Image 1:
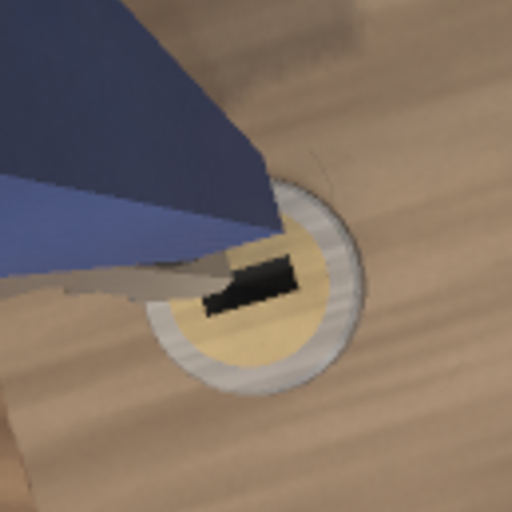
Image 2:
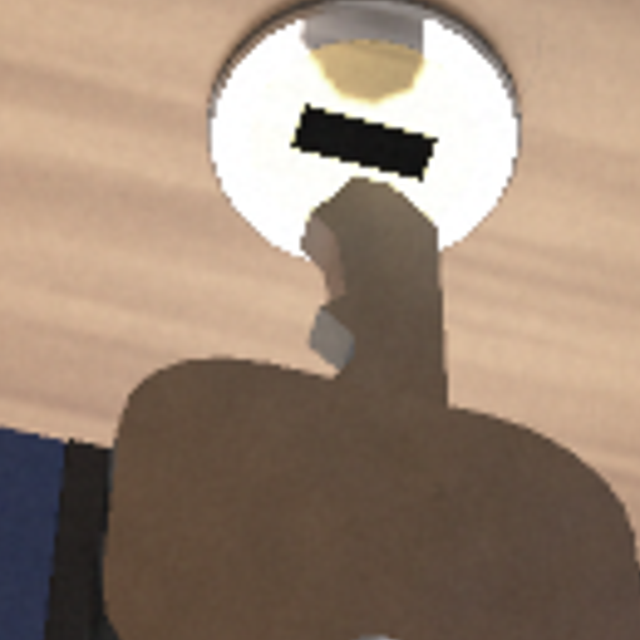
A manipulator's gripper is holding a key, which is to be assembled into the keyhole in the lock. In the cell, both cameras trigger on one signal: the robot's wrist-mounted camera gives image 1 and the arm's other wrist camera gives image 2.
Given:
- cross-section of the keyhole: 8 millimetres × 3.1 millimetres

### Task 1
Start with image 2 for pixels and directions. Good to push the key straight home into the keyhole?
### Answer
Yes. It's lined up and straight, so push it straight in.
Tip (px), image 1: (205, 279)
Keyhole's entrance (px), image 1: (248, 285)
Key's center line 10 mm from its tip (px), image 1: (128, 271)
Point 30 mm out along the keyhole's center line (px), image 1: (3, 264)
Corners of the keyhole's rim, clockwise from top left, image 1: (196, 281), (289, 254), (300, 290), (207, 317)
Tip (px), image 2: (365, 196)
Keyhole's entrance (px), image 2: (364, 142)
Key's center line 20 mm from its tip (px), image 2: (369, 416)
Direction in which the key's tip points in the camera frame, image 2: [0.00, -0.58, 0.81]
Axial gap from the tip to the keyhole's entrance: 6 mm
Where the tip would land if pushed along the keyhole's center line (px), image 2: (365, 139)
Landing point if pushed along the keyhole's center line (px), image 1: (247, 283)
